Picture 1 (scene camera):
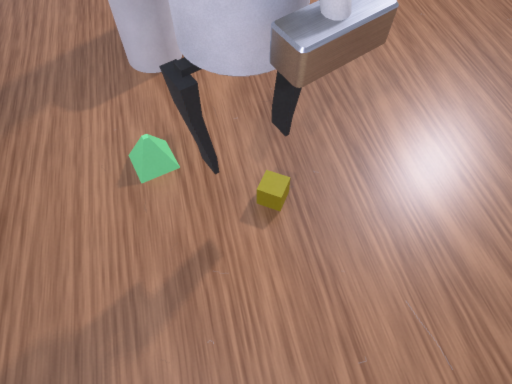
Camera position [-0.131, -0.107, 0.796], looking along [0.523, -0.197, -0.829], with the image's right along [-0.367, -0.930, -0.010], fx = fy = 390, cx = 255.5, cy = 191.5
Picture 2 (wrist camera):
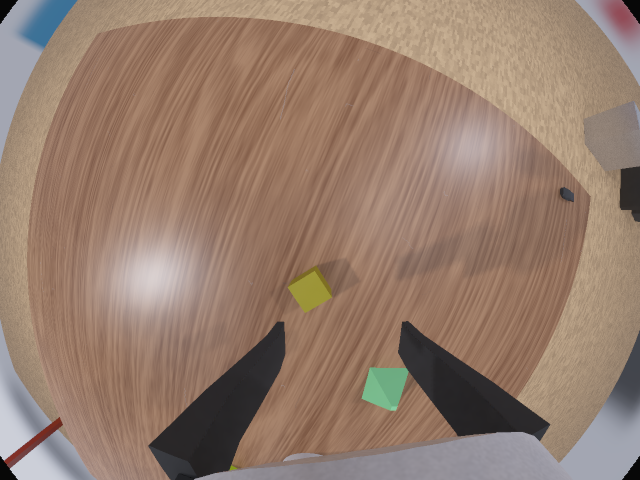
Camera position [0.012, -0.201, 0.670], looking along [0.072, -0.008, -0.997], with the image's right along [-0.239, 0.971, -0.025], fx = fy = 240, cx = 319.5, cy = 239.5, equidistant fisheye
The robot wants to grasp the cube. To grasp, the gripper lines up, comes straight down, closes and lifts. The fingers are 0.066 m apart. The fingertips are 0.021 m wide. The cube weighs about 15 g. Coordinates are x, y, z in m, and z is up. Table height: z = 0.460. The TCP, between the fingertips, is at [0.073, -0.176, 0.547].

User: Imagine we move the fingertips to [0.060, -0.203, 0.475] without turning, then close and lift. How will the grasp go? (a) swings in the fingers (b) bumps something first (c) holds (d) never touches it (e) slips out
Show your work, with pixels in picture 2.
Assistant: Open fingertips: [271, 277] and [349, 279]
Their height above the table: 0.015 m
Way in: clear.
The fingers overlap it by 0.011 m from their tips.
Width at the pads: 0.033 m
Once gripped, the pads press on it about 10° from head-on.
Weight: about 15 g
Center of mass: [310, 288], 0.007 m horizontally from the middle of where it's gripped
The pads can hold that.
Answer: c

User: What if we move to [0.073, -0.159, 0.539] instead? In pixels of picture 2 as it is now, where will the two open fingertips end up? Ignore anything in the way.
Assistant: [315, 340] and [420, 336]

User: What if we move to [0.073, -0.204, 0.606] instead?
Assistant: [188, 382] and [371, 400]

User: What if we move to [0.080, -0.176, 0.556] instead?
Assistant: [279, 357] and [400, 356]

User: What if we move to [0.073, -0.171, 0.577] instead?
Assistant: [285, 369] and [425, 365]
